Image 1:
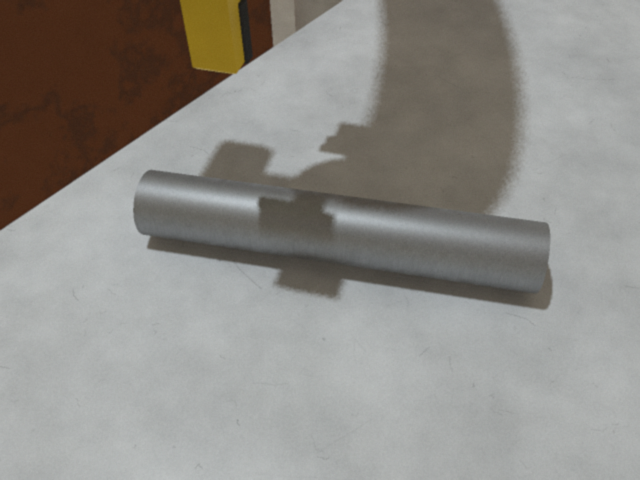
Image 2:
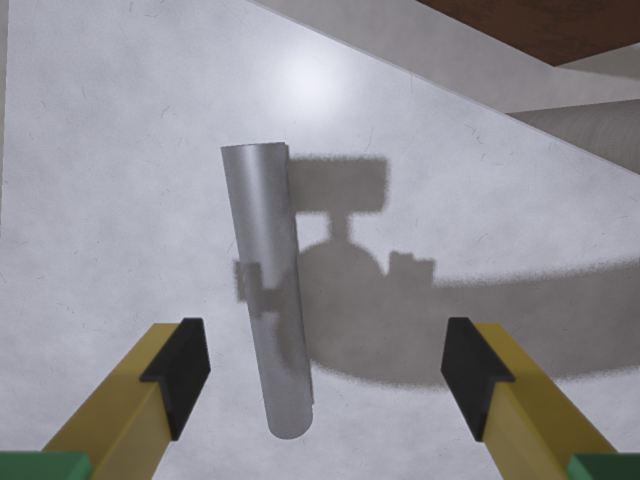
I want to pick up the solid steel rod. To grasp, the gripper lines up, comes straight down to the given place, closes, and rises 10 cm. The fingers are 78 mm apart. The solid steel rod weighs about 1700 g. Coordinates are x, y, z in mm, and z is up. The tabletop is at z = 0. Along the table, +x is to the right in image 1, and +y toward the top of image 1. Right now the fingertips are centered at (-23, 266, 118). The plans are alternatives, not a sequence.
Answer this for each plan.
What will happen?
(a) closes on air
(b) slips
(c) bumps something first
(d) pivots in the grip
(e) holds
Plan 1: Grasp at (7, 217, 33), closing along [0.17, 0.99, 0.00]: b
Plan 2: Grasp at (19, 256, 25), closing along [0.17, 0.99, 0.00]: c
